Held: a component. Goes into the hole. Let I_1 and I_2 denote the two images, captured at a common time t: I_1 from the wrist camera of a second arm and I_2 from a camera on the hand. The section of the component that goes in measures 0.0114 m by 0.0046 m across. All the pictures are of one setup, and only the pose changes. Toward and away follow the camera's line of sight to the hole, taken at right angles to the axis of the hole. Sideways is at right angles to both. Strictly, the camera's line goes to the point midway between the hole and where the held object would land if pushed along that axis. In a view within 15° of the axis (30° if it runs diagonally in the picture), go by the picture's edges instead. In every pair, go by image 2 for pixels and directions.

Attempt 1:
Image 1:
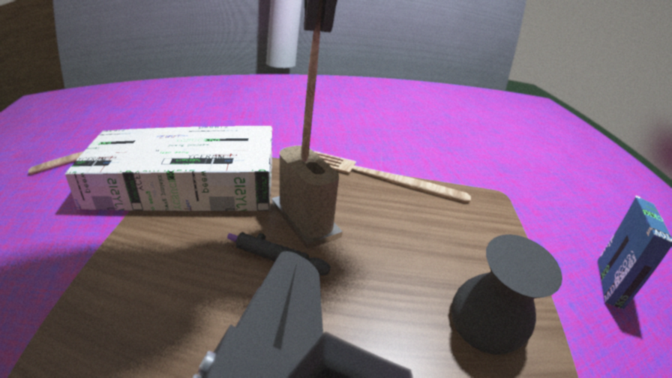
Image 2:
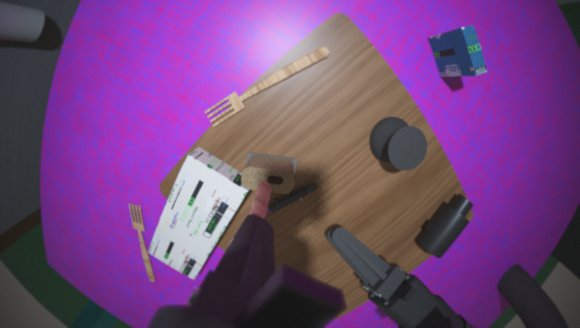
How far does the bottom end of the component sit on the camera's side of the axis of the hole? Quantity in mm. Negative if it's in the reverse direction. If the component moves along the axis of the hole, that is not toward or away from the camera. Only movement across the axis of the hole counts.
-3.6

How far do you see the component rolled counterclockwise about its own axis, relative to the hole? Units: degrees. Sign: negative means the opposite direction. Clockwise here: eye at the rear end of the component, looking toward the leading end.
-28.6
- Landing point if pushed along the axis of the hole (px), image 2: [266, 182]

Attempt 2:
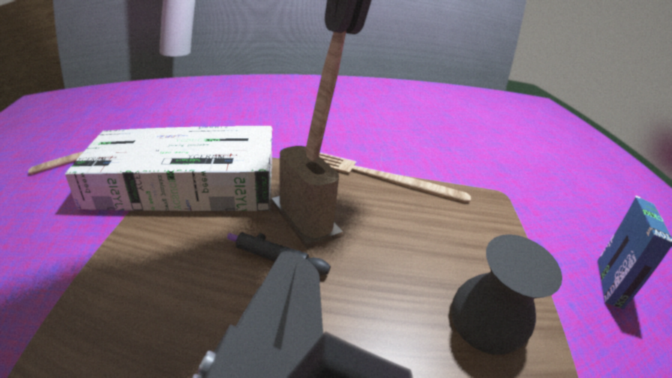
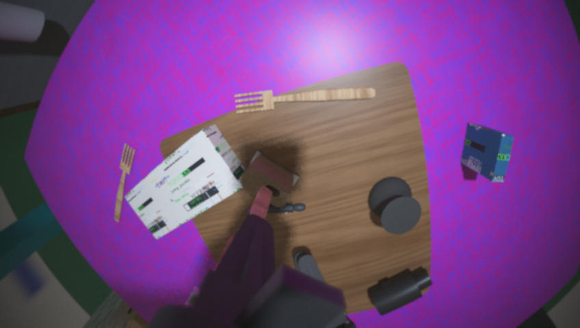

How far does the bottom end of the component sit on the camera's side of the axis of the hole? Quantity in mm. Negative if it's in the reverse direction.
0.9

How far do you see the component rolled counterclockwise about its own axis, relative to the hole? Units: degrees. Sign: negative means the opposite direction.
2.0
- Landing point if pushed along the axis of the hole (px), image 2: [267, 187]

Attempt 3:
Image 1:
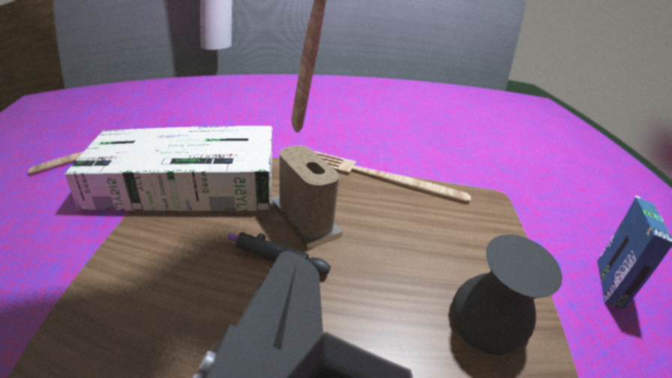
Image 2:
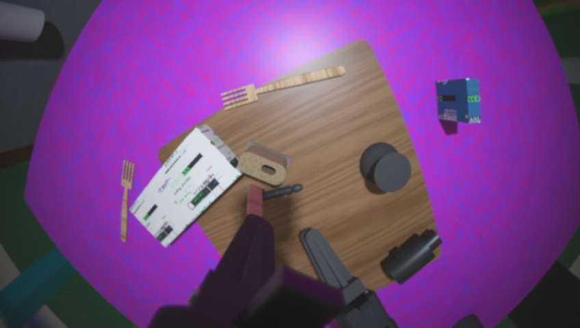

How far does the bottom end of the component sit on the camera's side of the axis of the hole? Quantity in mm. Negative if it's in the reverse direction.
-10.7

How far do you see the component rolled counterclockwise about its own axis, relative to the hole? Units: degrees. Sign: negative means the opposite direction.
-9.5
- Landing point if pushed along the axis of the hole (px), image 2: [259, 177]
